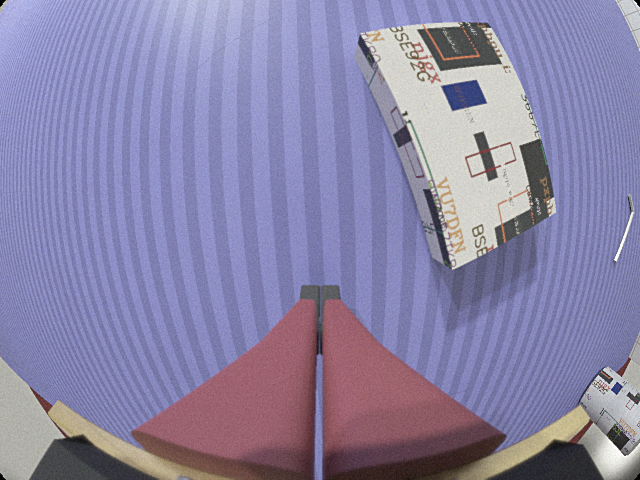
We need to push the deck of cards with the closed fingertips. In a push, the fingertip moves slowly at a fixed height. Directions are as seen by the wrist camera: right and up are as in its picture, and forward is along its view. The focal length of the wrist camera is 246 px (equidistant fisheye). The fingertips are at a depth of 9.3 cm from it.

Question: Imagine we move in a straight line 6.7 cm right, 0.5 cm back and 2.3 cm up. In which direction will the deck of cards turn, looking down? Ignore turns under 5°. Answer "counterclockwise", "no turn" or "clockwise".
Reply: counterclockwise

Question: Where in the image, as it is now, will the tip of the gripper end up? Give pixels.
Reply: [479, 237]

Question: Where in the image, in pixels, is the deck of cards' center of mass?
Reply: [472, 129]
